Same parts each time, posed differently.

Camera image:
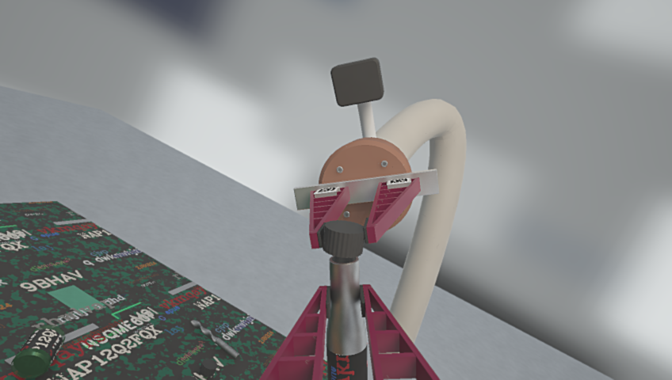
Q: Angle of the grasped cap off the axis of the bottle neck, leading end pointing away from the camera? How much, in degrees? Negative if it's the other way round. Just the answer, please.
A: 2

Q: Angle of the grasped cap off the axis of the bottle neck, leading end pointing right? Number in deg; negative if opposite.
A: -8

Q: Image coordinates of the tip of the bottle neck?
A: [343, 258]

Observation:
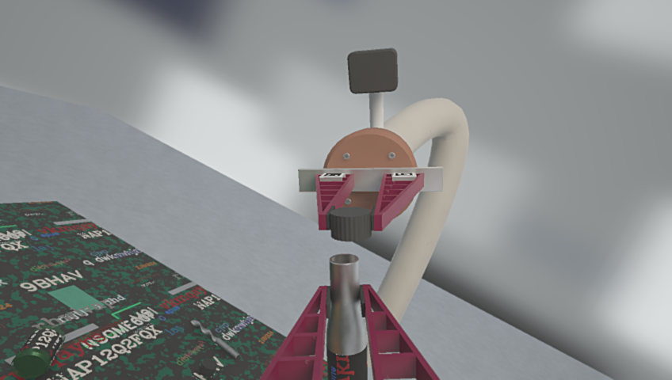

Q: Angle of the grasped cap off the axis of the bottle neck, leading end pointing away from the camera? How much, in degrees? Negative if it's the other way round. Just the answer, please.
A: 0

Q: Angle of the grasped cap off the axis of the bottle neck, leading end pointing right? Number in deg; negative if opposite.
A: 0

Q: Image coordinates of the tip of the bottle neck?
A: [343, 258]

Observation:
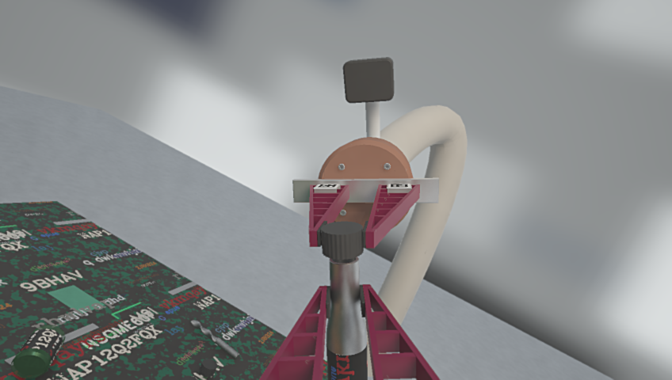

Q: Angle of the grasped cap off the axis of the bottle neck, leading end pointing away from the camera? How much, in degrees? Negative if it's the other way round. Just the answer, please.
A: 2

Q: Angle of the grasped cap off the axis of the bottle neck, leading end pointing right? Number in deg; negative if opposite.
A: 0

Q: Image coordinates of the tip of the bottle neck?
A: [343, 258]

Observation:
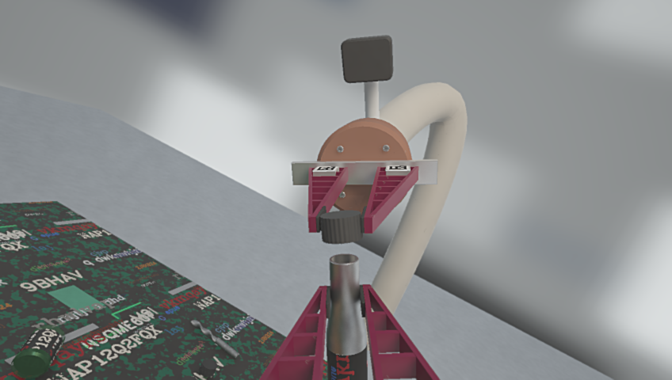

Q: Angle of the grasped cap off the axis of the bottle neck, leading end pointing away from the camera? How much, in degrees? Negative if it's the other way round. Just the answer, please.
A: -4

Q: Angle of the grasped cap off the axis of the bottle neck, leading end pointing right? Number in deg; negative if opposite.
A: 3

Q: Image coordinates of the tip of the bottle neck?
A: [343, 258]

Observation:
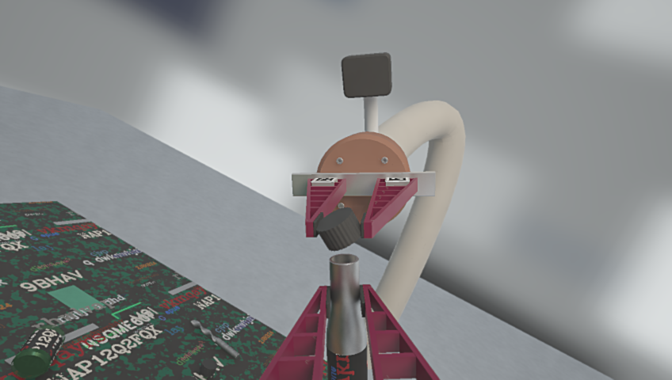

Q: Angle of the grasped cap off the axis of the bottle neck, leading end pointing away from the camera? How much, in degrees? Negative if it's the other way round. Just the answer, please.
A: 9

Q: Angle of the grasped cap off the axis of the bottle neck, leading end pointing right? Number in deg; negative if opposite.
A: 26

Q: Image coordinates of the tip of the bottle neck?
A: [343, 258]

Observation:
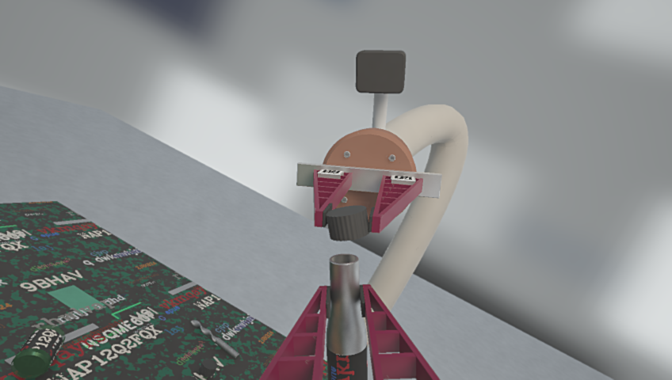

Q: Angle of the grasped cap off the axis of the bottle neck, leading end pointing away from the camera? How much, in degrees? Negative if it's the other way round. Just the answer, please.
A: -1

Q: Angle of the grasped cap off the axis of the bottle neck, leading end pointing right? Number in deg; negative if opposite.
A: 8

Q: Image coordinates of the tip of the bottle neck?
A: [343, 258]

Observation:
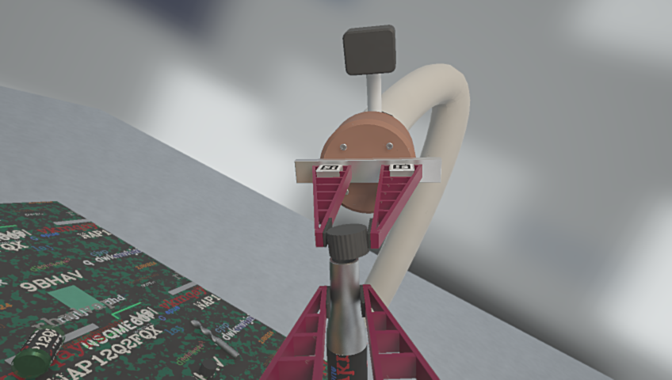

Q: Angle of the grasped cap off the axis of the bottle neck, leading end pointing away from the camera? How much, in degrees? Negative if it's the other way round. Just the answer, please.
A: -1

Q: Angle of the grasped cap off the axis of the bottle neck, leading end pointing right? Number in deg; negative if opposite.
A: 5

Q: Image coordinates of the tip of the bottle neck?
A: [343, 258]

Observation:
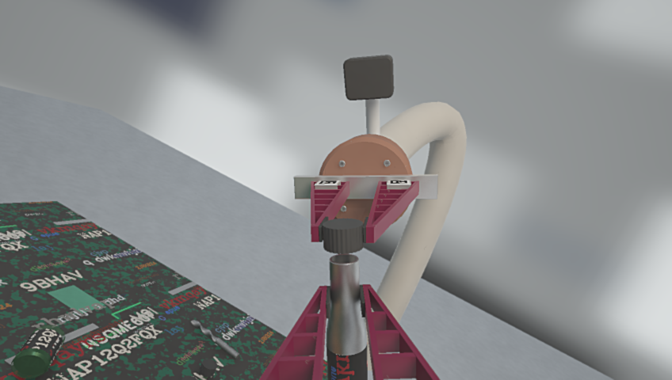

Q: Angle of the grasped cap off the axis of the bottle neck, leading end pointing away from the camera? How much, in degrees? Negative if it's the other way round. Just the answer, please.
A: 0

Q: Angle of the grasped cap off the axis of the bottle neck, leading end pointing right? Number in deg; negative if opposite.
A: 0

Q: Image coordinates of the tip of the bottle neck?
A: [343, 258]
